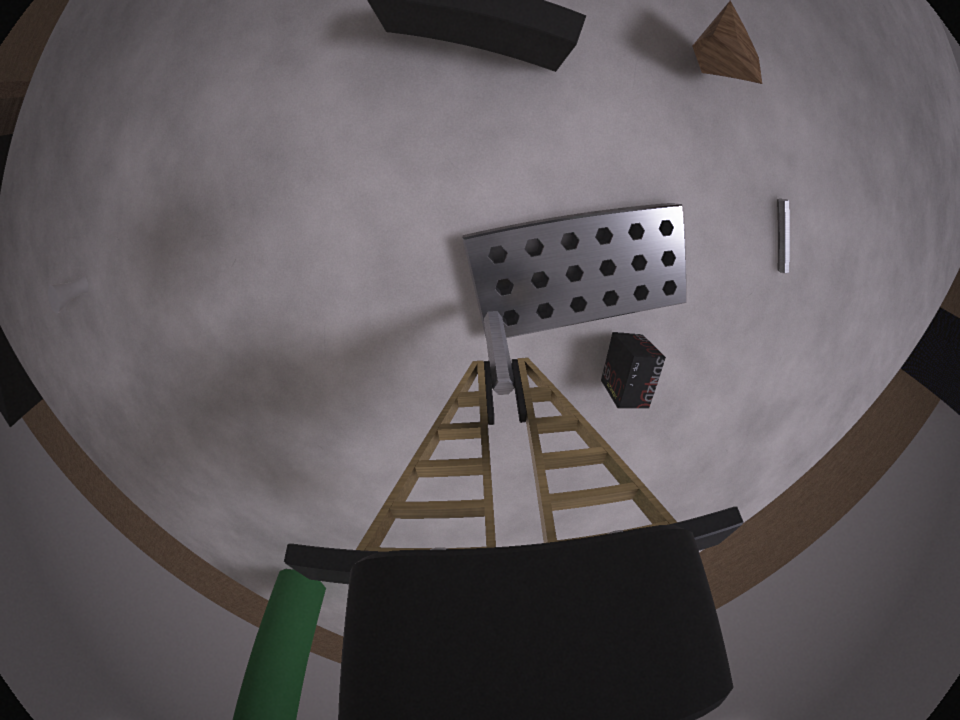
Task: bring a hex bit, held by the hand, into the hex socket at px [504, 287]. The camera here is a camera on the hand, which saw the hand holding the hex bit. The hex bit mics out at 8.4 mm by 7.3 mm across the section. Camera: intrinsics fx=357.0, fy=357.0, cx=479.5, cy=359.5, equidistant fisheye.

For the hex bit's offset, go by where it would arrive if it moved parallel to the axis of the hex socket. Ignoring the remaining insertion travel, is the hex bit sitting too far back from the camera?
Yes.
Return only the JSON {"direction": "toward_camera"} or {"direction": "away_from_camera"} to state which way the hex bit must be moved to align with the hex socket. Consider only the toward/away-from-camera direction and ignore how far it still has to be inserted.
{"direction": "toward_camera"}
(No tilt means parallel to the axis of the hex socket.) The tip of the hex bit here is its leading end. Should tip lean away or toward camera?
away
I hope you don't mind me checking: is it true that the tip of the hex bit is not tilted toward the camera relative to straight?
No
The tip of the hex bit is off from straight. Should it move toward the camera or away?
away
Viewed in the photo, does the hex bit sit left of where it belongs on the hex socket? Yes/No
Yes
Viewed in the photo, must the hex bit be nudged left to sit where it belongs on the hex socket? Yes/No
No
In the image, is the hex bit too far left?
Yes
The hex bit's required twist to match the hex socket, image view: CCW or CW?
CCW
